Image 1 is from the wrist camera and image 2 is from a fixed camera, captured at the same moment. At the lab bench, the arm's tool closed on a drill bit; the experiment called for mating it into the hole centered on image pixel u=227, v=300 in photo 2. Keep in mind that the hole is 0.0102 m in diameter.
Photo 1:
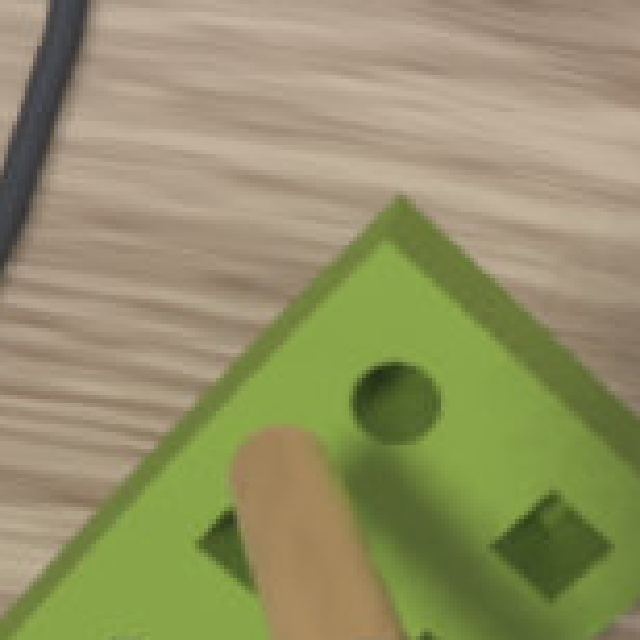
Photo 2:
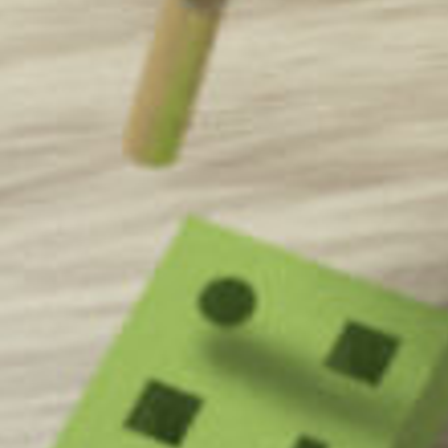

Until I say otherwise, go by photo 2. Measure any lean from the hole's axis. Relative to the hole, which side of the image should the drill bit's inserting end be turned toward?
Right
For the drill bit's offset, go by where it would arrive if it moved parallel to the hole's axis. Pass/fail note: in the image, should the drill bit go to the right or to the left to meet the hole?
To the right
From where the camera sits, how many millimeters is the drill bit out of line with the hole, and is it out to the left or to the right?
9.5 mm, to the left
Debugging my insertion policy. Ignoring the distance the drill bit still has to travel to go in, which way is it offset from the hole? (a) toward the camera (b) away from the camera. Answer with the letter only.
b
